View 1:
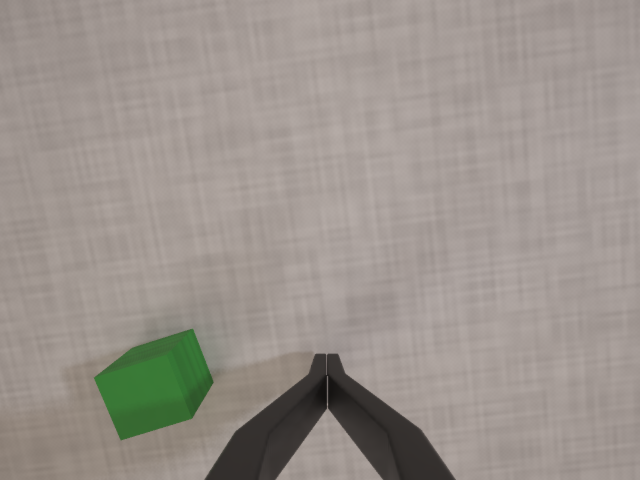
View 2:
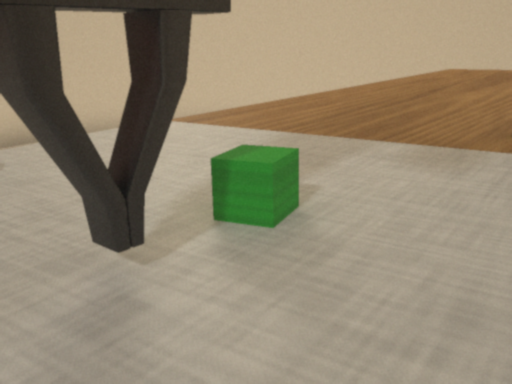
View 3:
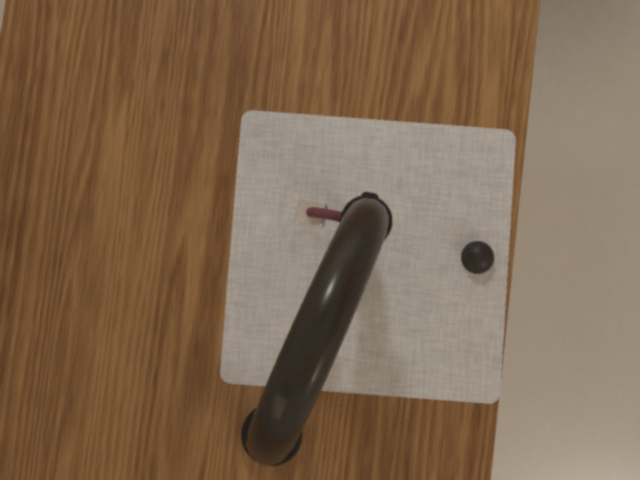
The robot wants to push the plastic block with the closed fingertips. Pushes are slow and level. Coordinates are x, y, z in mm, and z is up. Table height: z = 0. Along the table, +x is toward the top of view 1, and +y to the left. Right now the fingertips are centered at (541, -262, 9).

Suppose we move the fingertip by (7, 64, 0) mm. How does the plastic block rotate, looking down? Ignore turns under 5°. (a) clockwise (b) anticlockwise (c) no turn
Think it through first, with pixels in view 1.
The push goes from (326, 370) to (170, 354).
In view 1, it goes mostly left.
The center of mass is at (159, 380). Projected to the push's height, it's at (164, 375).
The push's line passes above the center of mass.
Pushing left, above the center of mass, turns it counterclockwise.
Answer: b
